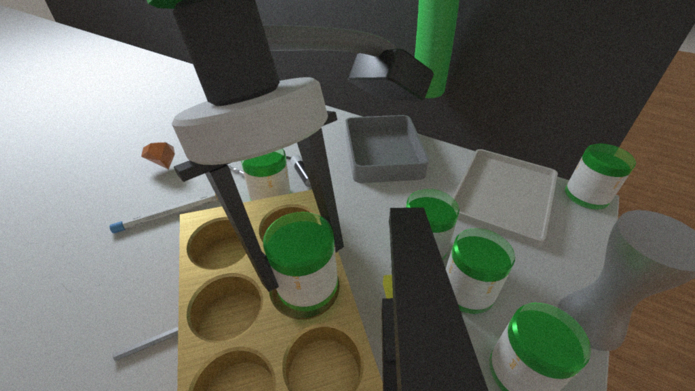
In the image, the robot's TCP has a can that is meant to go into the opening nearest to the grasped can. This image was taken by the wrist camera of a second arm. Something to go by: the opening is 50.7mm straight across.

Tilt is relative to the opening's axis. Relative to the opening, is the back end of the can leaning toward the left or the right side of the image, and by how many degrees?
Toward the left side, 3 degrees
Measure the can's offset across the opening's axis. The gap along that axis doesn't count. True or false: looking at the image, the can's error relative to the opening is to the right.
True
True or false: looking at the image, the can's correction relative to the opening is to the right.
False
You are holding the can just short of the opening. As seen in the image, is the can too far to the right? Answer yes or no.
Yes
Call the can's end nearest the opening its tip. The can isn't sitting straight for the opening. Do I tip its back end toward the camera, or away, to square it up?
Toward
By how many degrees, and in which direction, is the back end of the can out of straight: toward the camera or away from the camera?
3°, away from the camera
